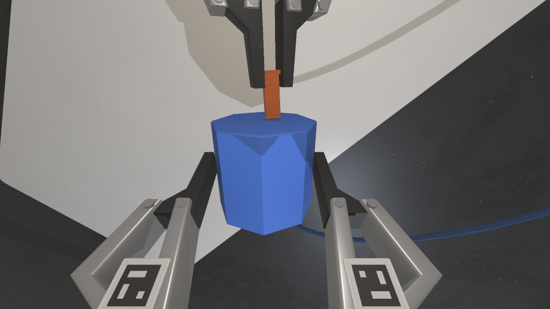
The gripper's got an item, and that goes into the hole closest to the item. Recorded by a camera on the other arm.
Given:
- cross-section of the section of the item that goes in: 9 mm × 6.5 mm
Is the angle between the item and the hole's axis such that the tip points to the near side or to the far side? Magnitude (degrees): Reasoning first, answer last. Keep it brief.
If it were straight, the item would be seen about 78° from end-on
It's seen about 83° from end-on
Its tail end leans 83 - 78 = 5° to the far side, so its tip points to the near side
So: 5 deg to the near side
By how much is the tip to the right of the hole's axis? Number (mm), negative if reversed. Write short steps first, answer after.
Tip at (272, 118), hole at (271, 119)
Gap along the axis ≈ 0.6 mm
Pushed straight in, it lands at (272, 119)
Its miss has a component of 1.3 px right
Scale that way ≈ 1.65 px/mm
Offset = 1.3 / 1.65 = 0.8 mm
So: 0.8
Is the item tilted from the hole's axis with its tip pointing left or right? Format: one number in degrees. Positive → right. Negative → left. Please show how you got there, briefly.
Tip at (272, 118)
20 mm back along its center line: (270, 83)
If it were straight, that would be at (272, 83)
The difference has a component of 1.7 px left
At about 1.74 px/mm, that's 1.7 / 1.74 = 1.0 mm
Its tail end leans asin(1.0 / 20) = 3° that way, so its tip points right
So: 3
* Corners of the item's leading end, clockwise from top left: (264, 118), (278, 117), (280, 118), (266, 119)
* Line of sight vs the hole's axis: 78 deg
